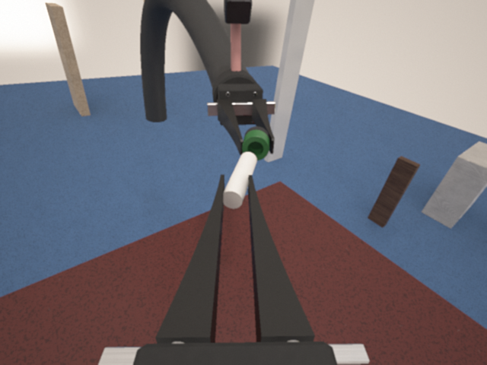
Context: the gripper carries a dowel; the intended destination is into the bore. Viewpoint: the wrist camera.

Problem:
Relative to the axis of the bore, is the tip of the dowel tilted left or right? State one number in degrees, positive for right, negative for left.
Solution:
7
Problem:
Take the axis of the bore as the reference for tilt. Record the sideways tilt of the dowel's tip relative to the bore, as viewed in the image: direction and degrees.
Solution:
Right, 7°
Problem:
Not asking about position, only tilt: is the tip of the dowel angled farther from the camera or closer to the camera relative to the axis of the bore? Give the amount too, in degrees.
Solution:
1° closer
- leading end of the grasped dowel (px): [248, 159]
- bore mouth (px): [255, 148]
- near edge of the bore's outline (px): [256, 141]
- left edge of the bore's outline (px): [247, 147]
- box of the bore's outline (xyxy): [247, 141, 263, 156]
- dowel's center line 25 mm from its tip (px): [242, 175]
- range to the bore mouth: 23.2 cm
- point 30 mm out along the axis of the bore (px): [253, 165]
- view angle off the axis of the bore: 26°
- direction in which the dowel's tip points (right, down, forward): [0.21, -0.53, 0.82]
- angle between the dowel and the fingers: 13°
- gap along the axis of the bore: 19.9 mm
